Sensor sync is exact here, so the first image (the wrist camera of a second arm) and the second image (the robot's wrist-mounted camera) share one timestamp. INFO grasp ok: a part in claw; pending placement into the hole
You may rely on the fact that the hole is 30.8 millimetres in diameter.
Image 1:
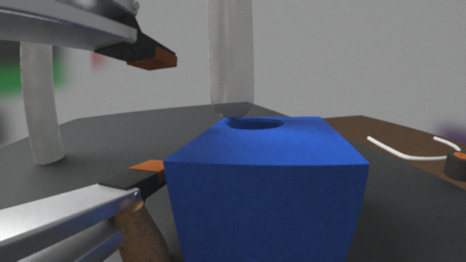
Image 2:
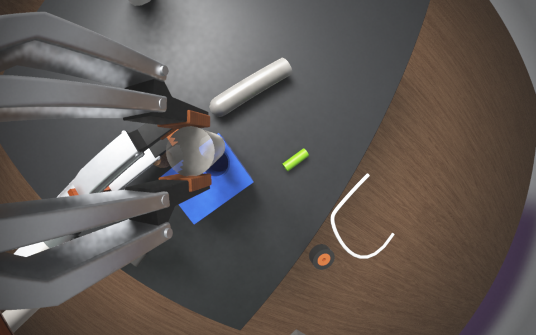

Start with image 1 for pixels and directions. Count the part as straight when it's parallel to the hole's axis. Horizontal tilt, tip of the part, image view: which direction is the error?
Left

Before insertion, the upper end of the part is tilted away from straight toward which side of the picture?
Right

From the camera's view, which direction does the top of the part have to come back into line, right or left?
Left

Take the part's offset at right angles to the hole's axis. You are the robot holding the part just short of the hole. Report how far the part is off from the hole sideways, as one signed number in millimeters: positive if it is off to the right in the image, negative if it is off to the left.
-14.3 mm

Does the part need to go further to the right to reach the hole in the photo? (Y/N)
Y

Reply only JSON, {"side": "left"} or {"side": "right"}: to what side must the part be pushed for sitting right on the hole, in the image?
{"side": "right"}

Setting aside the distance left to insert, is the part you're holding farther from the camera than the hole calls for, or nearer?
Farther

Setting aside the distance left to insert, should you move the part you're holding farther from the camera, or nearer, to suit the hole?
Nearer
